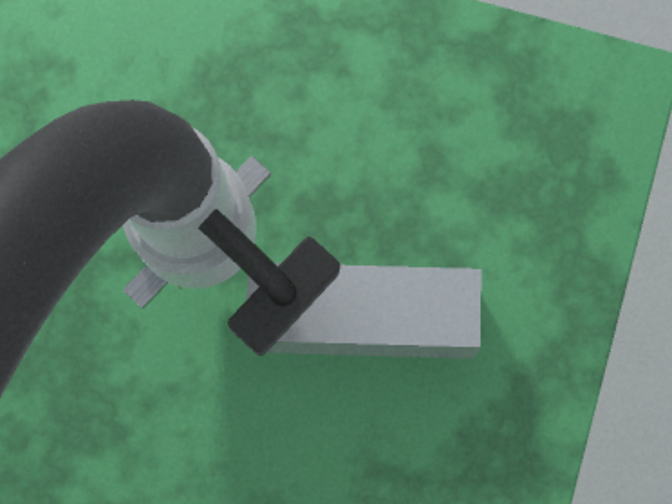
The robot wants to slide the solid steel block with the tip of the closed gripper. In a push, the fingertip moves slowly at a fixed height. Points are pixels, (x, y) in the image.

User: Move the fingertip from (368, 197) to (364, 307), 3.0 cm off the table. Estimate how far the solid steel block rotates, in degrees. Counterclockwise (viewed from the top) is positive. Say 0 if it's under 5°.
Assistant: 0
